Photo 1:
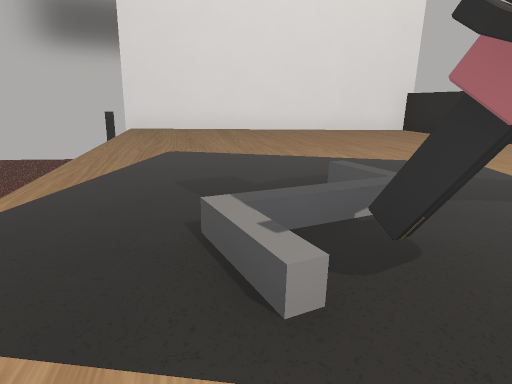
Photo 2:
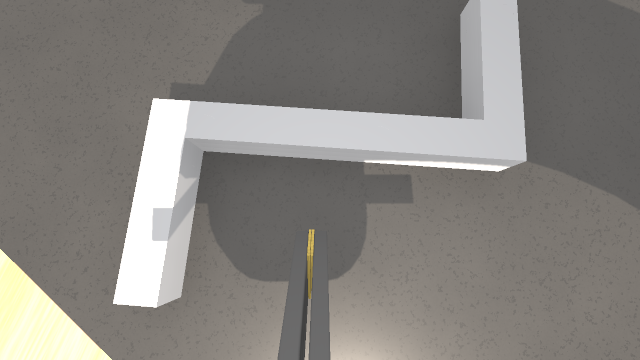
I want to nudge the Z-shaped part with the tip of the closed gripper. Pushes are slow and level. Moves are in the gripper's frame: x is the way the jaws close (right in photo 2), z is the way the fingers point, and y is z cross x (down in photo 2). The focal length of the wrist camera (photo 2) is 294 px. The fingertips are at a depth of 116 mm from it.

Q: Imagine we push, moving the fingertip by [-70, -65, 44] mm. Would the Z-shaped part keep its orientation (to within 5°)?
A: No
